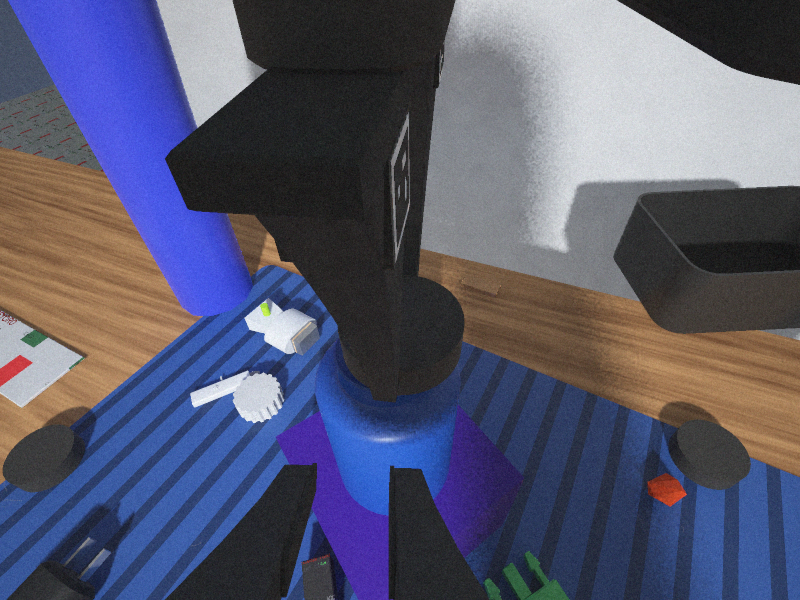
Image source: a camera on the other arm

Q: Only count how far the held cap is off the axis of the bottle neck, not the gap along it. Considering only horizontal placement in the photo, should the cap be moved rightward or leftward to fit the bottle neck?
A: It should be moved leftward.

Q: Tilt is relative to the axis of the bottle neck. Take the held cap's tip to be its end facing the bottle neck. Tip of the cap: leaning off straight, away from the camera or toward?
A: Away

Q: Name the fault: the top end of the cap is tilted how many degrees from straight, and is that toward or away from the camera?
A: 2 degrees toward the camera

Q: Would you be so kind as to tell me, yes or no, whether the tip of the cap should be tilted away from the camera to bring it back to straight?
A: No
